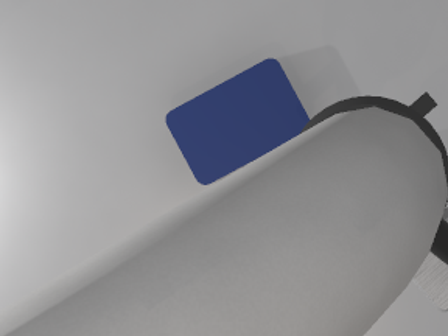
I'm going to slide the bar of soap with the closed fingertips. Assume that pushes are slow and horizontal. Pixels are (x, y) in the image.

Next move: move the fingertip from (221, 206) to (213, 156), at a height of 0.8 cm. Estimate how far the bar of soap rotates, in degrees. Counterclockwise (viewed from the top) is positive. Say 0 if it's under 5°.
-18

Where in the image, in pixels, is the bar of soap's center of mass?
(239, 121)

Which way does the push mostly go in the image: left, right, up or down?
up
